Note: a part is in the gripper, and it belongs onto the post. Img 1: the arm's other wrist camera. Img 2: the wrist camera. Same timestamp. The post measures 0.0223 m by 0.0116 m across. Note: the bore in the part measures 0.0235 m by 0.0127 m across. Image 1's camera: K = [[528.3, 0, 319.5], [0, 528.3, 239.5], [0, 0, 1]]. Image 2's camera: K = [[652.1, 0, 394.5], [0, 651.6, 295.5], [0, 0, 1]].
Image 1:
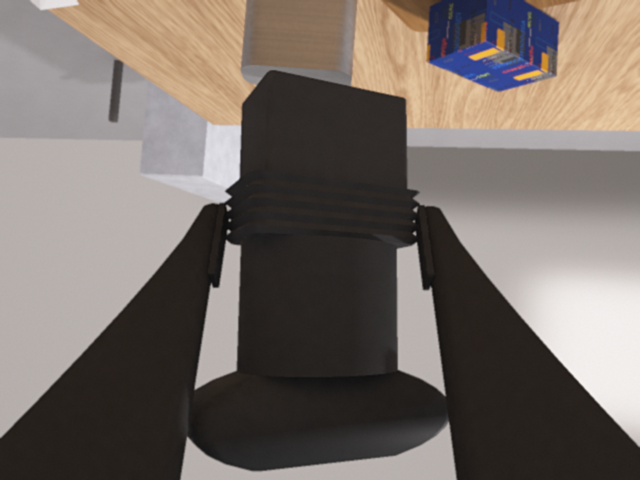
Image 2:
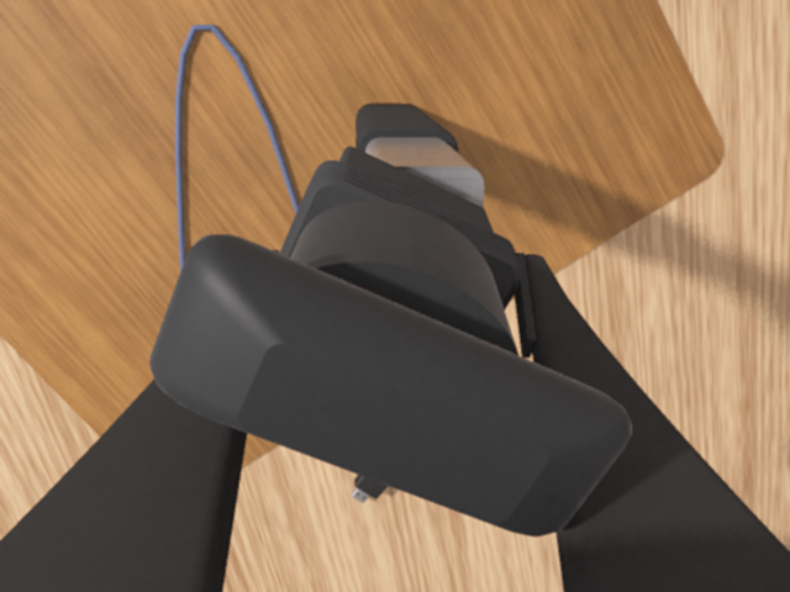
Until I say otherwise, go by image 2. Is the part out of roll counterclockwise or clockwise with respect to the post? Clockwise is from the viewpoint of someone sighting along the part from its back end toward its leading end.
clockwise
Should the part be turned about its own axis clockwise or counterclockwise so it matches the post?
counterclockwise
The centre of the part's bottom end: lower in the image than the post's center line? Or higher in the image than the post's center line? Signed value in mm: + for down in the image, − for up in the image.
3
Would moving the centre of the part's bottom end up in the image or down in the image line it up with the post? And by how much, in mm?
3 mm up
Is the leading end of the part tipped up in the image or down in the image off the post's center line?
up
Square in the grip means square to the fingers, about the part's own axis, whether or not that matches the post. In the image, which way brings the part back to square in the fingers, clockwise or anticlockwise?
anticlockwise
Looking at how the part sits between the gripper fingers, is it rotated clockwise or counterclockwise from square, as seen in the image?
Clockwise
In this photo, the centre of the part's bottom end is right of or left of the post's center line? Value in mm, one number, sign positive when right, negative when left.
-6
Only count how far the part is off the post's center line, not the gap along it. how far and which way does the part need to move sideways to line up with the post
6 mm right
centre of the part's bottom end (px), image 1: [323, 101]
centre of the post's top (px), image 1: [296, 78]
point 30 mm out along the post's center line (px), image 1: [285, 225]
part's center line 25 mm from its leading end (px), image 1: [321, 226]
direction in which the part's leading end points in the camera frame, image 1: [0.01, -0.99, 0.14]
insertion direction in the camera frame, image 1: [0.07, -1.00, 0.06]
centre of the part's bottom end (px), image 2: [397, 219]
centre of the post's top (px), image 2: [426, 196]
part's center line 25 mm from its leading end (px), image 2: [397, 270]
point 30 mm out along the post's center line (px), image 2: [446, 235]
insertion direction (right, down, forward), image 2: [-0.05, -0.34, 0.94]
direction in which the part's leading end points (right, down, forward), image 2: [0.01, -0.41, 0.91]
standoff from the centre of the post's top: 5 mm
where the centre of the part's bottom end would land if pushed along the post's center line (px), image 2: [396, 213]
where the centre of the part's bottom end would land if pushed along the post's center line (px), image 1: [324, 74]
